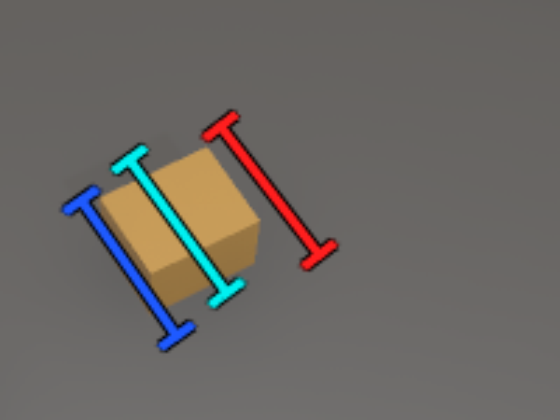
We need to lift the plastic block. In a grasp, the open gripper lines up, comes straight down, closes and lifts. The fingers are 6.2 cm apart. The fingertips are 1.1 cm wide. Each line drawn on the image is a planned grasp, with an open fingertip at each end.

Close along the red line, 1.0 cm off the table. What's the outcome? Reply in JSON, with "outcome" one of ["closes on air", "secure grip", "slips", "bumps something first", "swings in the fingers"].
{"outcome": "closes on air"}
